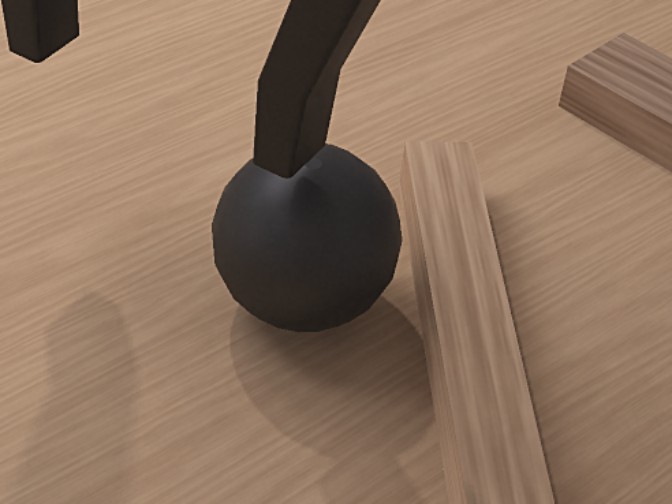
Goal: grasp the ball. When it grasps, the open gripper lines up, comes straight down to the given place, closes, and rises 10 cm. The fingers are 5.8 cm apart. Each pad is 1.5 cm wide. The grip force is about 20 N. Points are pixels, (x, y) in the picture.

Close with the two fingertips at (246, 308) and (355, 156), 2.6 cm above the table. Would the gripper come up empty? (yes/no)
no
